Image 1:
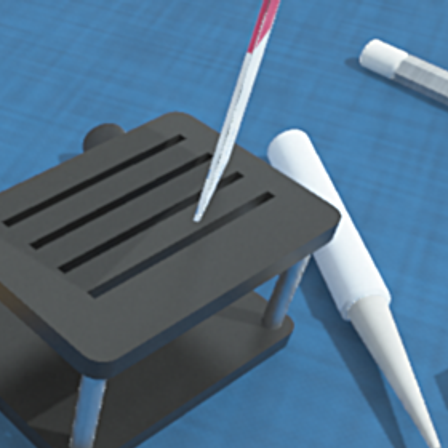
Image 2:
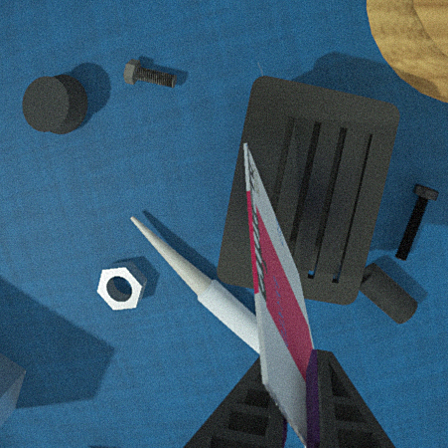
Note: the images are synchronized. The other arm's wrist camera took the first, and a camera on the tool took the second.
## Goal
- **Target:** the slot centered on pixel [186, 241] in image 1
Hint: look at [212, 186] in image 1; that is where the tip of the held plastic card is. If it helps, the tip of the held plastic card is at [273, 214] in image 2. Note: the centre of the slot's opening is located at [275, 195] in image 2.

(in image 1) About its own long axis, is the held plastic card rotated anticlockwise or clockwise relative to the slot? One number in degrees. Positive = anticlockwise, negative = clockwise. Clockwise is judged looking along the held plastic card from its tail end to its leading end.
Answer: 30

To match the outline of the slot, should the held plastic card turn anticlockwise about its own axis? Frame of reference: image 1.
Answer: No

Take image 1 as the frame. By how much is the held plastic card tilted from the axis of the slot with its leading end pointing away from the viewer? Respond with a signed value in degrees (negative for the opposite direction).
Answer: -21

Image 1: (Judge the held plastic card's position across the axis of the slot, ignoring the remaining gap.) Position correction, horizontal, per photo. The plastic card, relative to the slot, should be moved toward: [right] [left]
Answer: Left

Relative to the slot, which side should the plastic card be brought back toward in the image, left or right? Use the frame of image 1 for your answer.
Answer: Left

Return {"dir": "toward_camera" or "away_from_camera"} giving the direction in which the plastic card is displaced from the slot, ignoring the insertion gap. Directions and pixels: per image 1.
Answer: {"dir": "away_from_camera"}

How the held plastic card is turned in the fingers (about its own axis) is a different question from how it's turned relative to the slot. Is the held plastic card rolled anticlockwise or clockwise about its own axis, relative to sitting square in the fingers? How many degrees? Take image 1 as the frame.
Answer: 28° anticlockwise

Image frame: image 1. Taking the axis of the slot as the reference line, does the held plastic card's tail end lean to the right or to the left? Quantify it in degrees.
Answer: 2° right

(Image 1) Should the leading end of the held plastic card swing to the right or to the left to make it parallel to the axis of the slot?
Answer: Right
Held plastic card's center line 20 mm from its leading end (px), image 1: [245, 85]
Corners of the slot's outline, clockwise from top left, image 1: [86, 292], [267, 190], [276, 196], [94, 299]
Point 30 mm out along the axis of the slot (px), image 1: [220, 116]
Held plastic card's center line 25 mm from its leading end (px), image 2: [281, 262]
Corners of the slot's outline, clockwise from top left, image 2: [288, 115], [295, 117], [264, 270], [257, 268]
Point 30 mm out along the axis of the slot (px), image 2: [274, 212]
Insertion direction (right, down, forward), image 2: [-0.04, -0.14, 0.99]
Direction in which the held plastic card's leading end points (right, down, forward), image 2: [-0.14, -0.47, 0.87]
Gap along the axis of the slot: 1.21 cm
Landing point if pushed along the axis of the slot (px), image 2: [274, 207]
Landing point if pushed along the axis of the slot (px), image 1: [199, 233]
